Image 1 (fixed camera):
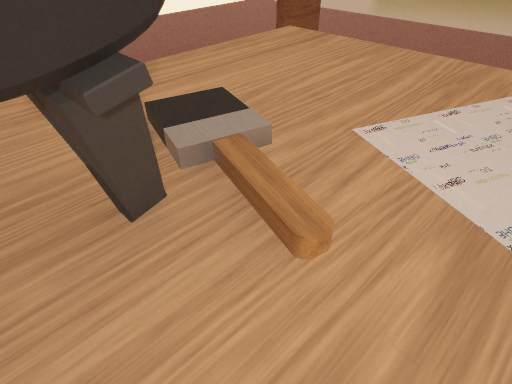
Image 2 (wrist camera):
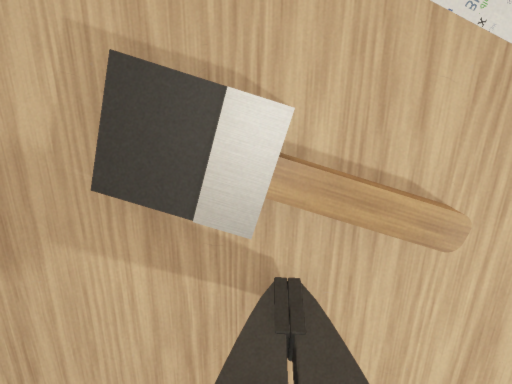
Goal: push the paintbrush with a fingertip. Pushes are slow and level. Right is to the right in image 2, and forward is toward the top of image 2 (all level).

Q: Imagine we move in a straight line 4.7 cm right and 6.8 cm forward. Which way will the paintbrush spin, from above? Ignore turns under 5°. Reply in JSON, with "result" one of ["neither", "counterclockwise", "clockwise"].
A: {"result": "counterclockwise"}

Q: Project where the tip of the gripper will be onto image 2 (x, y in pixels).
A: (405, 153)

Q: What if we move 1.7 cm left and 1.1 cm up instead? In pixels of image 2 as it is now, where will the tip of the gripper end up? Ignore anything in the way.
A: (250, 304)
